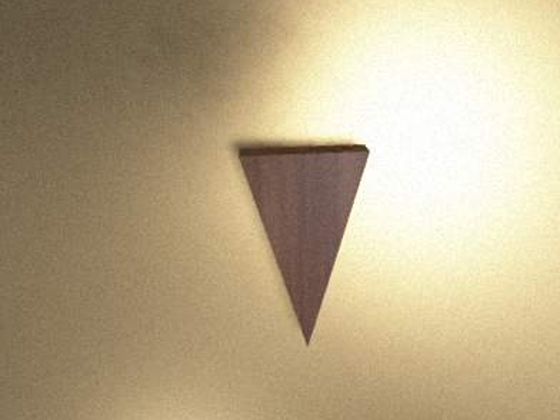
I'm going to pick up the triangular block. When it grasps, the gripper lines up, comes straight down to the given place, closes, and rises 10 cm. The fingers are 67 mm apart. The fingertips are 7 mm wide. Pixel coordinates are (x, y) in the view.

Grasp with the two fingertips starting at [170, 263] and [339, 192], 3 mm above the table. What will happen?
A finger hits the triangular block on the way in.
